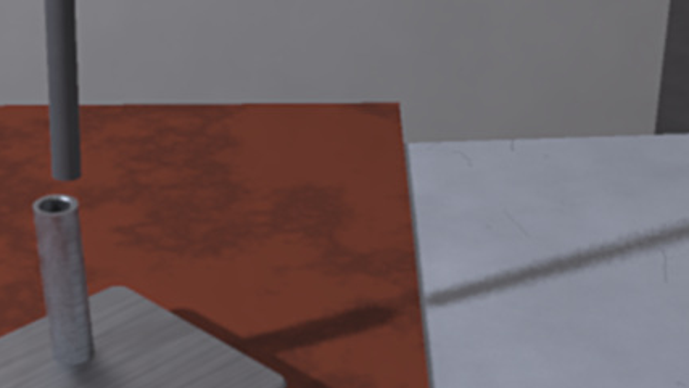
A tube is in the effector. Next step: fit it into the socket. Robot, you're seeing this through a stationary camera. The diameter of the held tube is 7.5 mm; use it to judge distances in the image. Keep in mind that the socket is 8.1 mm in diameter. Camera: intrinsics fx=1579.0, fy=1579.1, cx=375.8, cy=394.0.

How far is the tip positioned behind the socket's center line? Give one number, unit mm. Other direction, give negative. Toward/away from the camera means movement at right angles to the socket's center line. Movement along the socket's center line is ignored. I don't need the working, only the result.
2
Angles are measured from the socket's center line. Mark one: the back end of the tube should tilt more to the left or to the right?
left
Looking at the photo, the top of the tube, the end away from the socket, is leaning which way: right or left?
right
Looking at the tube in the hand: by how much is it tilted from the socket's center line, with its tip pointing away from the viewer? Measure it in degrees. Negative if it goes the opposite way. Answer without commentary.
-2.5
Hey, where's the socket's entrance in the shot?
x=55, y=205
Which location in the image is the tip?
x=66, y=175
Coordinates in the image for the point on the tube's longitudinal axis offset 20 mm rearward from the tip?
x=63, y=101
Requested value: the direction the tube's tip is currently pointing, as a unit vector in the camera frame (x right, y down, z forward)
[-0.06, 0.85, 0.52]
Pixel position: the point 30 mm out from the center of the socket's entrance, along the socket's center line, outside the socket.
x=42, y=97
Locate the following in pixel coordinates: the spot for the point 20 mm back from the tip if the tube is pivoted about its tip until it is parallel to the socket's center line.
x=58, y=103
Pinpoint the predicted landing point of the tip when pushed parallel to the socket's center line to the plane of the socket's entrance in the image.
x=69, y=199
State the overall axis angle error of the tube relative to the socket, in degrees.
4.6
